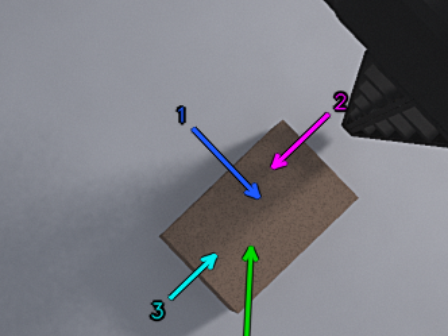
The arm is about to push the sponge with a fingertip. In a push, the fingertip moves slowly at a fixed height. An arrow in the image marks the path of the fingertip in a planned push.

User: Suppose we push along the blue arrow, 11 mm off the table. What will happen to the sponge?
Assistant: It slides, and turns clockwise by about 10° (seen from above).
